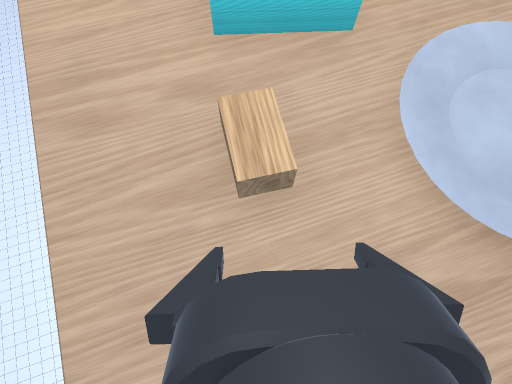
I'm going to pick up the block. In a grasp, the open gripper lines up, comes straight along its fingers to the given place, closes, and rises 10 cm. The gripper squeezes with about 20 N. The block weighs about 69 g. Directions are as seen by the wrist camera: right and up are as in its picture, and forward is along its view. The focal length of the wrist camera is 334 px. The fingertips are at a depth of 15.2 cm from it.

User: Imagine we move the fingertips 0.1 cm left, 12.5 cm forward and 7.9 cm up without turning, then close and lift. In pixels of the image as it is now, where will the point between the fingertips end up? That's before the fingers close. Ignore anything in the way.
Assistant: (272, 129)

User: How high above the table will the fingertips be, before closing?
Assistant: 1.5 cm

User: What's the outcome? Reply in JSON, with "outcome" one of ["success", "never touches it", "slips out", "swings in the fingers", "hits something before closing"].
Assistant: {"outcome": "hits something before closing"}

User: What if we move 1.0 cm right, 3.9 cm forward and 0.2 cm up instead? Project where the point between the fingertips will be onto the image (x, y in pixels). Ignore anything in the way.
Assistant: (299, 235)

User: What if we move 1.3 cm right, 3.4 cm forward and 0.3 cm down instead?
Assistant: (307, 246)

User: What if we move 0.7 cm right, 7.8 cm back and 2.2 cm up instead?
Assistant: (357, 217)
